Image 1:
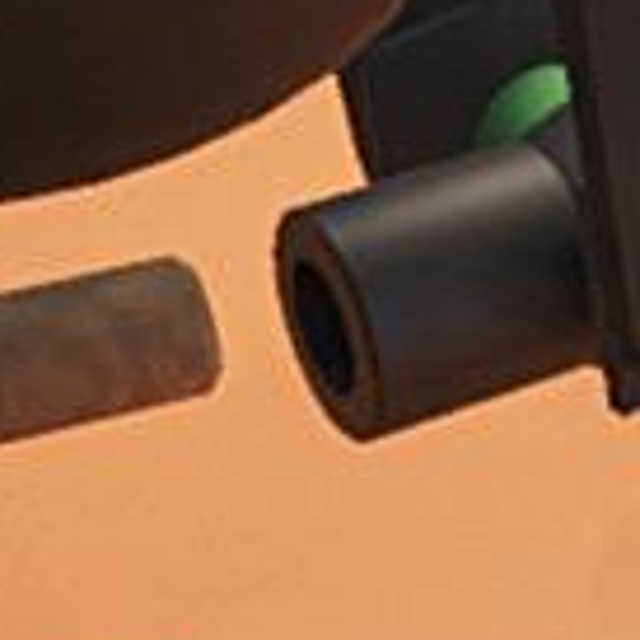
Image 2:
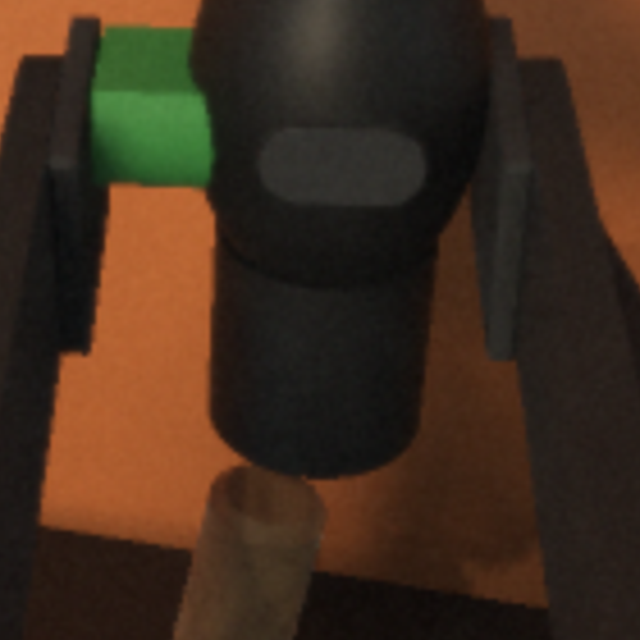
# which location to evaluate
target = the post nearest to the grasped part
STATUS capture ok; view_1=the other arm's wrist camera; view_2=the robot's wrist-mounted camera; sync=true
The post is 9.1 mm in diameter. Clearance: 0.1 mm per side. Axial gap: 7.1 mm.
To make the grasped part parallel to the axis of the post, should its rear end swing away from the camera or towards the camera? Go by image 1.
Towards
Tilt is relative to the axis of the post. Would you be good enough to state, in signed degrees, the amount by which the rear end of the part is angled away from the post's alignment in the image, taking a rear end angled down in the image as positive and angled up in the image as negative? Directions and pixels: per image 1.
-4°
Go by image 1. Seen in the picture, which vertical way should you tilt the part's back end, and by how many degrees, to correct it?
Down, 4°
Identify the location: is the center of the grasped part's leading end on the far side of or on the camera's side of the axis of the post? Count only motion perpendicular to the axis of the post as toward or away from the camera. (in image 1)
Camera's side
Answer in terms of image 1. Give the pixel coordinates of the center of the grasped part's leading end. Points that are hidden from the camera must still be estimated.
(322, 329)
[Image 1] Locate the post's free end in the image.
(206, 321)
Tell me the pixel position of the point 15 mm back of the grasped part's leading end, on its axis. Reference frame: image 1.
(522, 264)
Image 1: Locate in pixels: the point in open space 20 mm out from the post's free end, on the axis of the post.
(497, 253)
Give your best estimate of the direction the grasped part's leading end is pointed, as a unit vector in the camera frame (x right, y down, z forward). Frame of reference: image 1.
[-0.86, 0.37, -0.35]
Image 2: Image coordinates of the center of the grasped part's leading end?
(313, 411)
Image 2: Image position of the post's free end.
(270, 493)
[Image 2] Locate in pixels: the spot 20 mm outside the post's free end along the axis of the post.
(327, 278)
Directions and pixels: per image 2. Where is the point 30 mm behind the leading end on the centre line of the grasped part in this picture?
(340, 54)
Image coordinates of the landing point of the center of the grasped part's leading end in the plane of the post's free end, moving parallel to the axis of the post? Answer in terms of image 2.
(293, 484)
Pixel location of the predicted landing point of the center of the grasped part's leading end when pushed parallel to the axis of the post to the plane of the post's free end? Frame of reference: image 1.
(217, 354)
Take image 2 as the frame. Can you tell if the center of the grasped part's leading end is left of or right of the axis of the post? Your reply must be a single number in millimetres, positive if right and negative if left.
1.5
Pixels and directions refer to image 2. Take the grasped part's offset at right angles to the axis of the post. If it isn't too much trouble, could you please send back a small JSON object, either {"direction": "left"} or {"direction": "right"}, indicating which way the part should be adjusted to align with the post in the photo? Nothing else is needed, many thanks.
{"direction": "left"}
